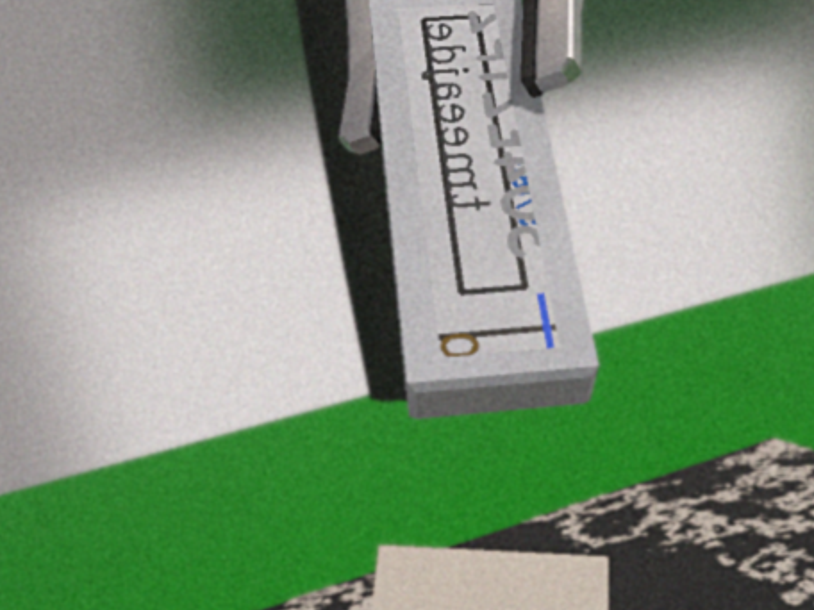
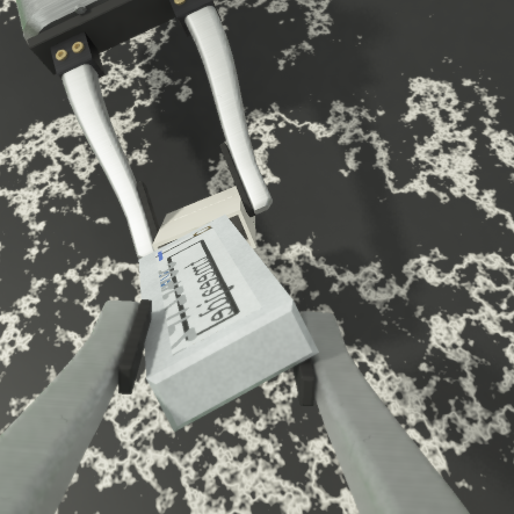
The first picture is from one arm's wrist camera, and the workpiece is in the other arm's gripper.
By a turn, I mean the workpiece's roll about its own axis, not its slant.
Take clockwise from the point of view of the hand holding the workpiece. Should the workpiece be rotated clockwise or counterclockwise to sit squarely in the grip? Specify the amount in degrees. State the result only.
clockwise, 29 degrees

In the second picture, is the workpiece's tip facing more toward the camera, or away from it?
away
